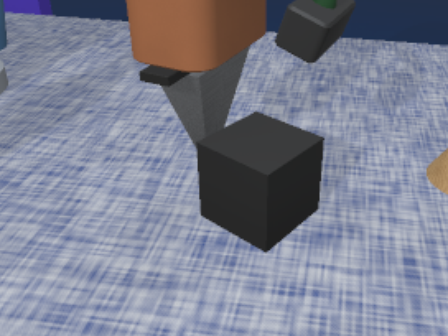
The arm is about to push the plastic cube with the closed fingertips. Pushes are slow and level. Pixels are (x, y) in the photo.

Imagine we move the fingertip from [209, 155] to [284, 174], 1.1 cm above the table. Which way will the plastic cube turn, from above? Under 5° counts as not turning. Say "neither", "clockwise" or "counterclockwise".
clockwise
